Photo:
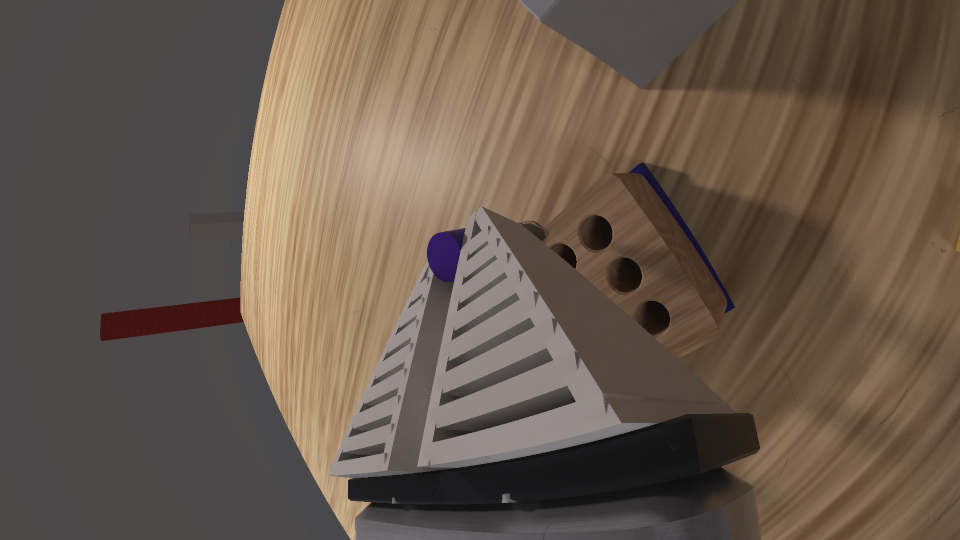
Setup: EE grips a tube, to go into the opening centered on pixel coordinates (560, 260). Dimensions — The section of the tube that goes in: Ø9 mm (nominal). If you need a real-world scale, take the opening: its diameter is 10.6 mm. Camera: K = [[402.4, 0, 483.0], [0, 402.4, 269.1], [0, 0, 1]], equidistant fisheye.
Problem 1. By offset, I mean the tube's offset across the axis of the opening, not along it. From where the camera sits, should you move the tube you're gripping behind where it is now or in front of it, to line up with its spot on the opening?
Behind
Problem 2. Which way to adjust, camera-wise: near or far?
Far.
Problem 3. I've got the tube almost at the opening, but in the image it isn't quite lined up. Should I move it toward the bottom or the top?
bottom
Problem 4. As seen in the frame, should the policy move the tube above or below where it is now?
Below
